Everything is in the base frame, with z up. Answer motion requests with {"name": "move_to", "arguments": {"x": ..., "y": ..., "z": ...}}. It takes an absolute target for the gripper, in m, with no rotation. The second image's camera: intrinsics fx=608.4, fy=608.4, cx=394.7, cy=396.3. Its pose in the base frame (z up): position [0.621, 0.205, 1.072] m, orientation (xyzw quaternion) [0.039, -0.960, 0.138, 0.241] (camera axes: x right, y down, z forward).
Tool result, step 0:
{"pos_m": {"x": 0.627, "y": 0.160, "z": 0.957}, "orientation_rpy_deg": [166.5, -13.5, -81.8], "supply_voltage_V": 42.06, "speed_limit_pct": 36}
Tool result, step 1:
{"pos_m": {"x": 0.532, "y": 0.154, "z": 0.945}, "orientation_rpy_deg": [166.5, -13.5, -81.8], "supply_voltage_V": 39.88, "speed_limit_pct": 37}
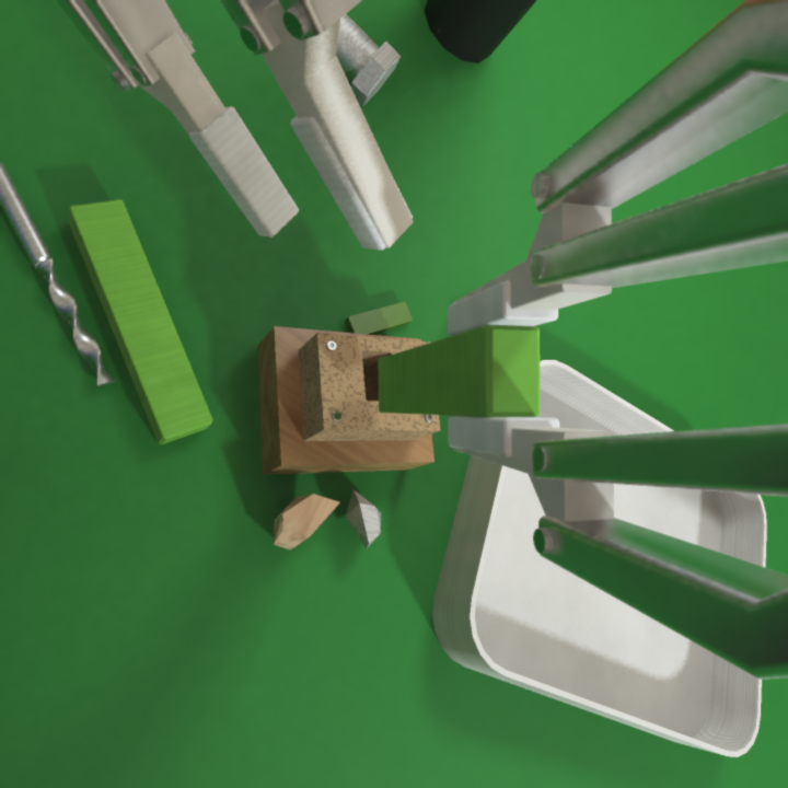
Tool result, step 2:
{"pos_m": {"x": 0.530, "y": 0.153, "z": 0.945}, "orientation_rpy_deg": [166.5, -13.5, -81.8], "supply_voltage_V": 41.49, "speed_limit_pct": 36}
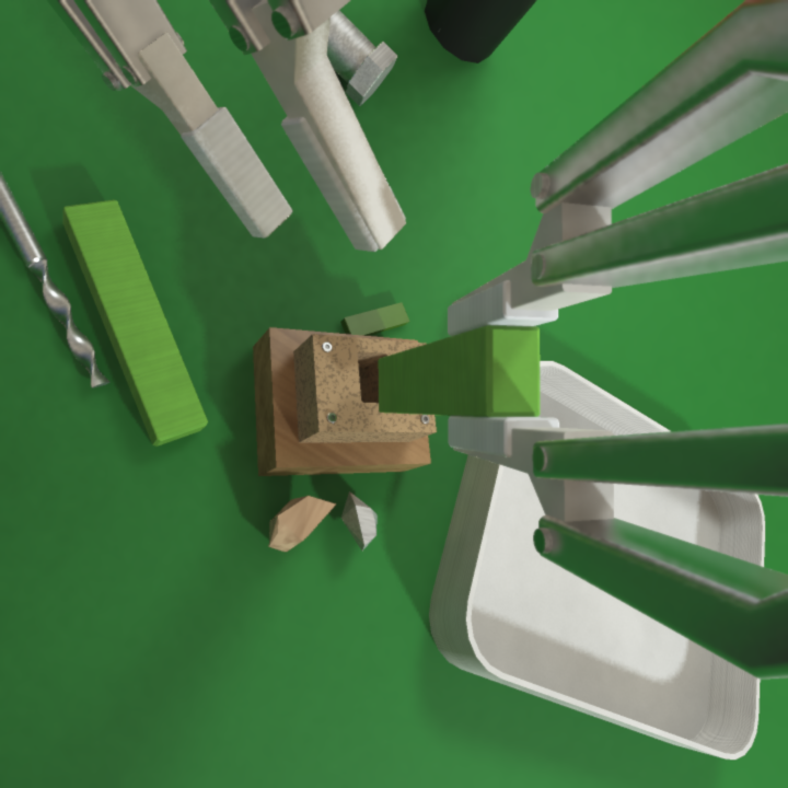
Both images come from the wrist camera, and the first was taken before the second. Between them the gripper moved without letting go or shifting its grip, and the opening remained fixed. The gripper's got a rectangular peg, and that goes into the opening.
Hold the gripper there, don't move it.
{"name": "move_to", "arguments": {"x": 0.530, "y": 0.153, "z": 0.945}}

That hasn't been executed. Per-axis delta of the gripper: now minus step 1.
{"x": -0.002, "y": -0.001, "z": 0.000}
